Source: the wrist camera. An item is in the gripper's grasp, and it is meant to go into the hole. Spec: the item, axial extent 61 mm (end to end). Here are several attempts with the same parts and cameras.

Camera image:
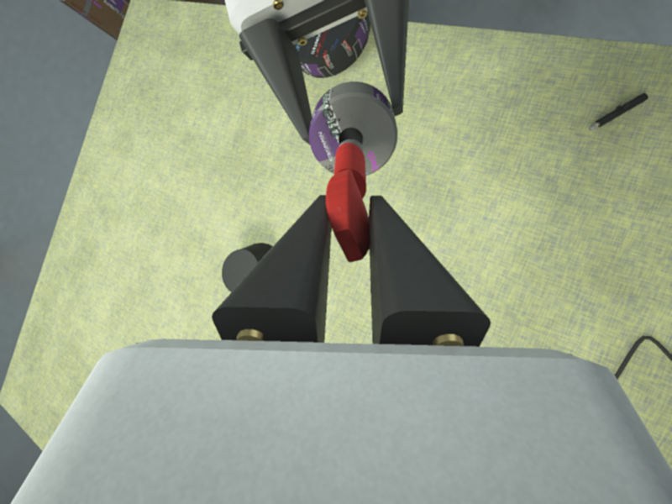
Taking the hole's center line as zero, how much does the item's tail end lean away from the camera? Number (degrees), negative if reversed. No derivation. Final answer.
0
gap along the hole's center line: 11.4 mm

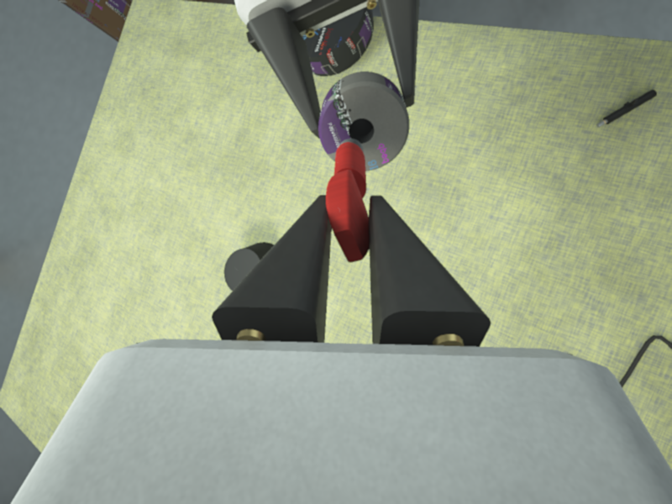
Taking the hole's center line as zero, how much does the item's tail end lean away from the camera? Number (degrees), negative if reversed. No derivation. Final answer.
1
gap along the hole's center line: 10.5 mm

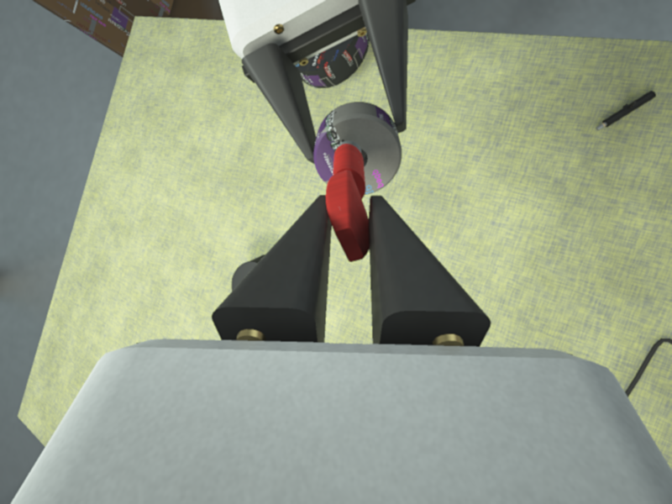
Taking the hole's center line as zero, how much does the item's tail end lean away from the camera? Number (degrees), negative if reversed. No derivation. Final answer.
0
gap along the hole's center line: 6.0 mm

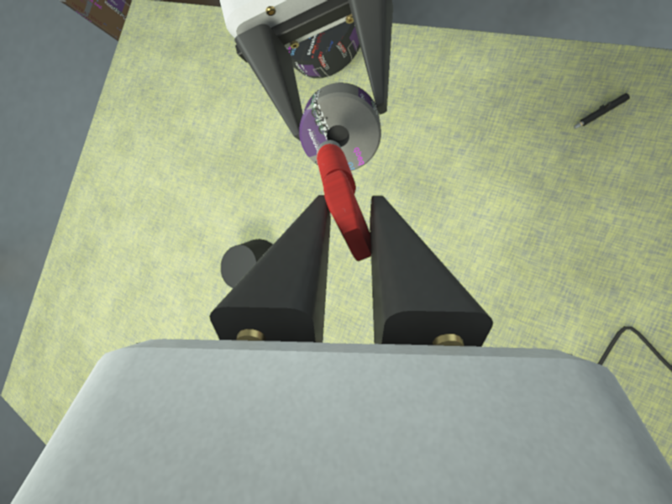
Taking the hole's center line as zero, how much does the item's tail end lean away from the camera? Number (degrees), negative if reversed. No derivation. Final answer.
-2
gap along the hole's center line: 24.3 mm

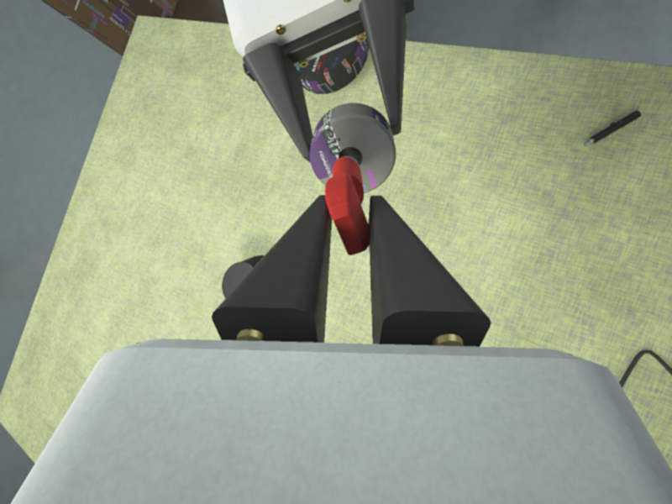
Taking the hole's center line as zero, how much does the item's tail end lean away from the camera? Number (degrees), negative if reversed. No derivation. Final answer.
-9
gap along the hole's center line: 9.9 mm

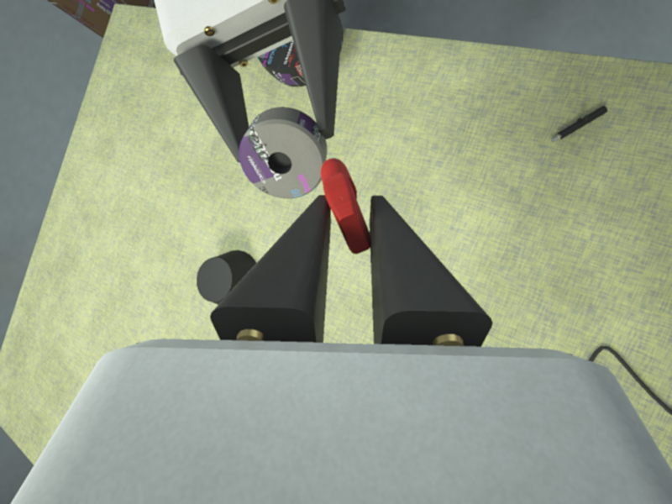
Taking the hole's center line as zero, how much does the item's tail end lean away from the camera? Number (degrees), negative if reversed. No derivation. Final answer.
-14
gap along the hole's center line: 7.4 mm

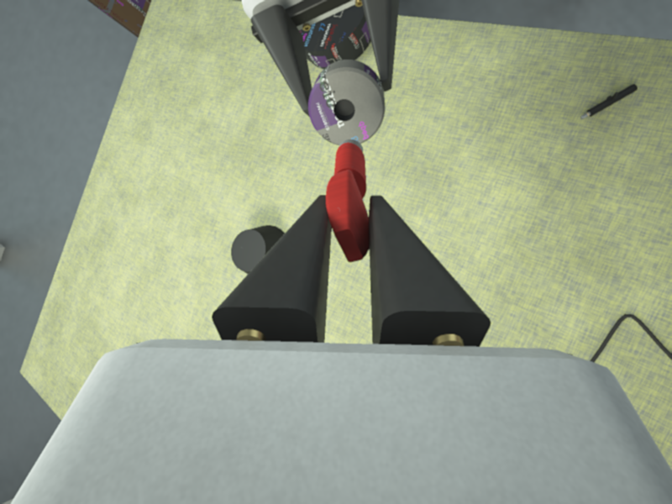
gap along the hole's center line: 43.1 mm
